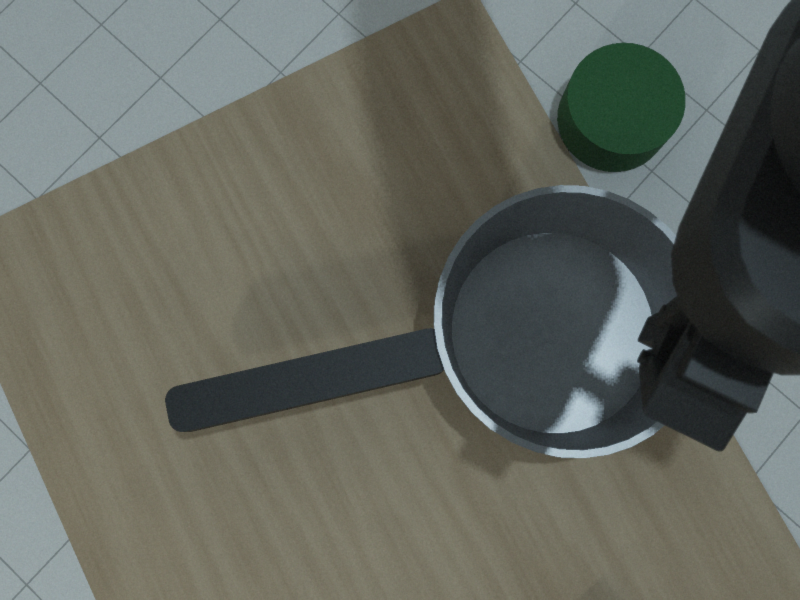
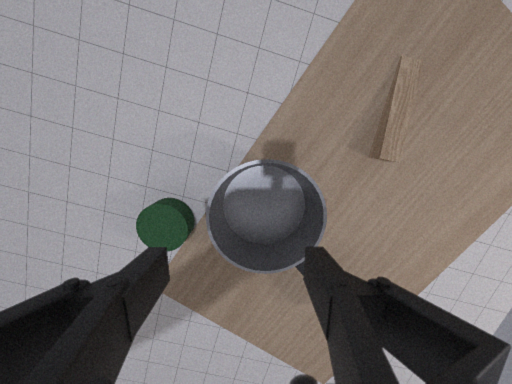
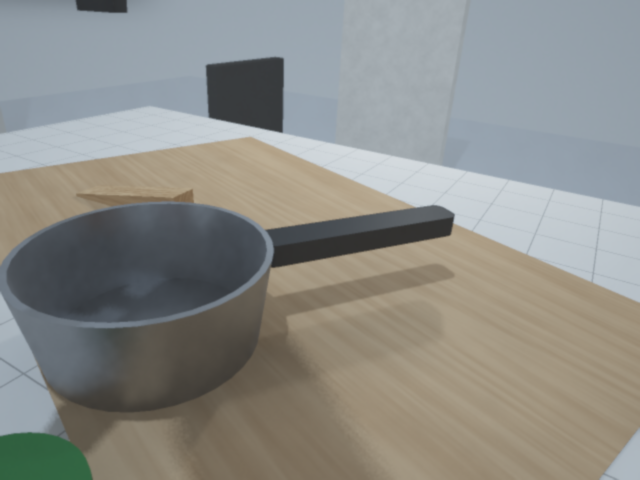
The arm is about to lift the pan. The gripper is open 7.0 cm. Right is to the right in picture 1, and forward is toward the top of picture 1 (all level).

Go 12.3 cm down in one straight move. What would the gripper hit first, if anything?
The pan
